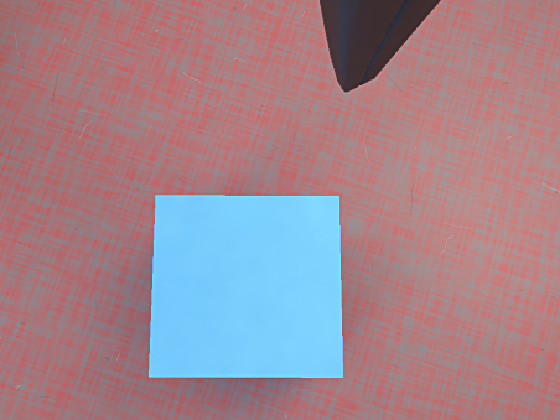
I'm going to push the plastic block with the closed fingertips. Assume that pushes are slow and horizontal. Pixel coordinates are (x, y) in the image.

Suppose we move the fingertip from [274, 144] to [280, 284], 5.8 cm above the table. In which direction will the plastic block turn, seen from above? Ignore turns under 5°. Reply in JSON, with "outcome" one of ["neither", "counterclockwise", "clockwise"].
{"outcome": "clockwise"}
